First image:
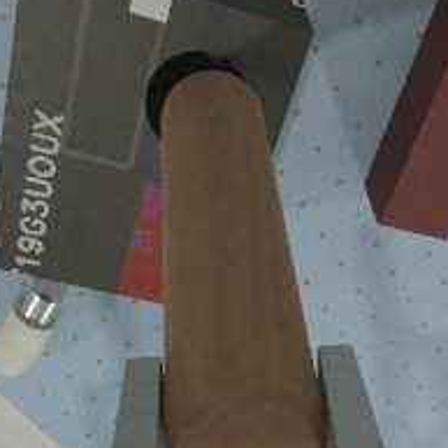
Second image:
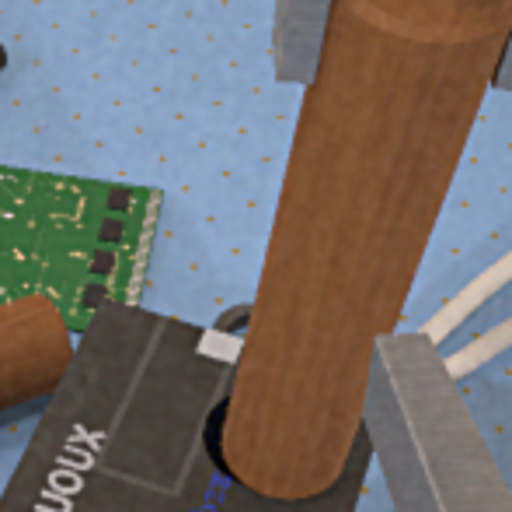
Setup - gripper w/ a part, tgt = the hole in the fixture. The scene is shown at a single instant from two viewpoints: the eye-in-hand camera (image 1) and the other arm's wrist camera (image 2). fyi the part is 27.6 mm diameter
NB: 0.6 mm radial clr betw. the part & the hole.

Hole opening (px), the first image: (198, 105)
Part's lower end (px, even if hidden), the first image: (212, 119)
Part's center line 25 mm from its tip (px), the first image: (216, 163)
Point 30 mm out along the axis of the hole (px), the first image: (200, 156)
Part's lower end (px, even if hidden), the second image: (282, 450)
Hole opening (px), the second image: (265, 438)
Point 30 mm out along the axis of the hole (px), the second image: (286, 352)
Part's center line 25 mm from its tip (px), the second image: (302, 383)
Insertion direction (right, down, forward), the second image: [-0.01, 0.57, 0.82]
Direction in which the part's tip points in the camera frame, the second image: [-0.03, 0.54, 0.84]
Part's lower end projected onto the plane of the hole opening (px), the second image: (281, 452)
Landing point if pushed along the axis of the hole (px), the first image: (212, 118)

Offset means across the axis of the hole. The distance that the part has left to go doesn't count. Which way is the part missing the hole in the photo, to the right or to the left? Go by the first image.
It's missing it to the right.

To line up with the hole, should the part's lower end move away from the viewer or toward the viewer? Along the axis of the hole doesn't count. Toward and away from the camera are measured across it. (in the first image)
Toward

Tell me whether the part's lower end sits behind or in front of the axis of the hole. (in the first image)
Behind

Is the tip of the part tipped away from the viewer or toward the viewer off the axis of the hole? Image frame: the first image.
Toward

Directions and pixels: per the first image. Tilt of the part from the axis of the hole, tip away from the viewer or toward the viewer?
Toward

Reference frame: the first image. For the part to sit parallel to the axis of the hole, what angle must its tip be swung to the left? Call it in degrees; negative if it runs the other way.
-1

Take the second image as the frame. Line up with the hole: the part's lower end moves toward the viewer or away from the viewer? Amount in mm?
2.7 mm away
